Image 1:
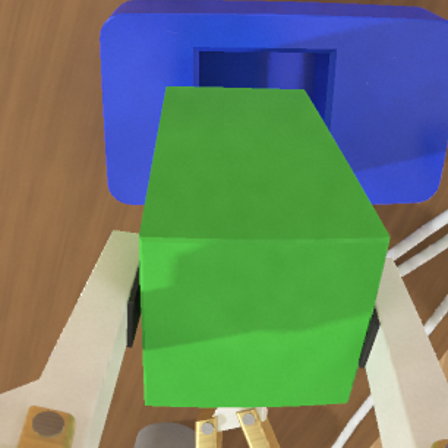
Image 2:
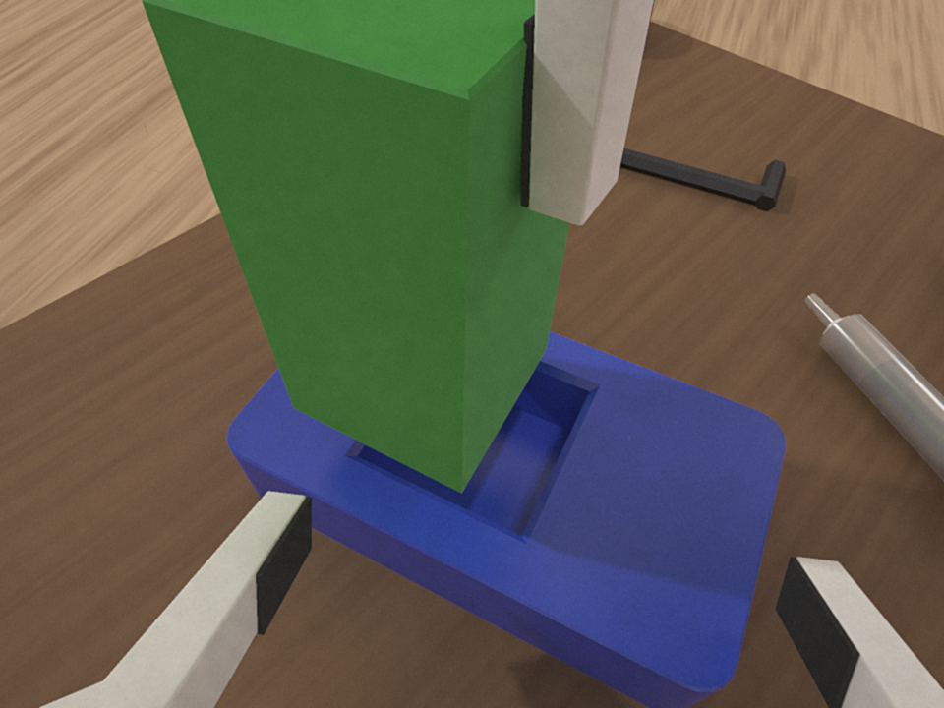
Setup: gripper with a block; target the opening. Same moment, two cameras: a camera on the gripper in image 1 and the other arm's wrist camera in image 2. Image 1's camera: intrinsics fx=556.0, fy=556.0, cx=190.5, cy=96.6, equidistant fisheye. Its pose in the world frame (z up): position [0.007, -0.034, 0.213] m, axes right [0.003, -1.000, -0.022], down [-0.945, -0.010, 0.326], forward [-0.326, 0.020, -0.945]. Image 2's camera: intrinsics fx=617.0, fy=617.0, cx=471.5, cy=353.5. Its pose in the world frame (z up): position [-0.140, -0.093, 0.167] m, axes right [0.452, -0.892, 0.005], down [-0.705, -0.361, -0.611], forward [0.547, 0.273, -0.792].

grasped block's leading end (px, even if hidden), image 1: (232, 151)
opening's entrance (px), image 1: (263, 116)
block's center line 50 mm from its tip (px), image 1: (243, 231)
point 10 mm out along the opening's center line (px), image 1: (266, 126)
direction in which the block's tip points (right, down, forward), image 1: [0.01, -0.31, 0.95]
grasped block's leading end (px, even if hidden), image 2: (425, 379)
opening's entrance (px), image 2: (477, 418)
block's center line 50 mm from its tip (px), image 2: (414, 212)
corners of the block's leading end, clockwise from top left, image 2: (397, 291), (542, 352), (460, 490), (297, 408)
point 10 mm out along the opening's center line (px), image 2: (478, 397)
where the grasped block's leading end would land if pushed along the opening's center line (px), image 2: (428, 418)
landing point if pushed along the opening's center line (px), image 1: (230, 130)
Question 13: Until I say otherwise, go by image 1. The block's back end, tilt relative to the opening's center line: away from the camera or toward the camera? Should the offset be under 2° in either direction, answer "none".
none
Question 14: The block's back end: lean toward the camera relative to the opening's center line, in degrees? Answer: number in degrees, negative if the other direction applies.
1
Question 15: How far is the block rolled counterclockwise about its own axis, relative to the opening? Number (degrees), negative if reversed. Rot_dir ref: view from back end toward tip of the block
-1
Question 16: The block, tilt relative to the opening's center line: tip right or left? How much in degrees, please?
left, 1°
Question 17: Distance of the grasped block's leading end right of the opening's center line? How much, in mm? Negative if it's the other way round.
-12.5
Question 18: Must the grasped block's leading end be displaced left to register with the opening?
no
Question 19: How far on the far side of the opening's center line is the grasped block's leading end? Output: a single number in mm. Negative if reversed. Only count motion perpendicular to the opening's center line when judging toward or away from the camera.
3.1
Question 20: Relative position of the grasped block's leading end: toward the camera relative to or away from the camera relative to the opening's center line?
away
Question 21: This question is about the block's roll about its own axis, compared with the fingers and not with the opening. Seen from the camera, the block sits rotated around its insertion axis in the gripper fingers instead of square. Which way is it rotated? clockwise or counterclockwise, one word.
counterclockwise
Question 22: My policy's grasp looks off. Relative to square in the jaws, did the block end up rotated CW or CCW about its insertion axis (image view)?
CCW
